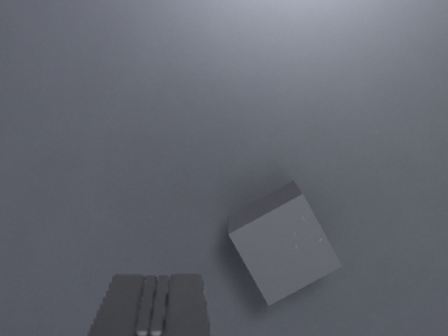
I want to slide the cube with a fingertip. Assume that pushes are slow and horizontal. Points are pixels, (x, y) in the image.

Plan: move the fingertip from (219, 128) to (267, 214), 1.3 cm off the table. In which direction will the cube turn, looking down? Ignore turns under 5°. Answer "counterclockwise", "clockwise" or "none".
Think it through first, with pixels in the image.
In the image, it goes mostly down.
The center of mass is at (281, 240).
The push's line passes through the center of mass.
Pushing down, through the center of mass, slides it with almost no turn.
Answer: none
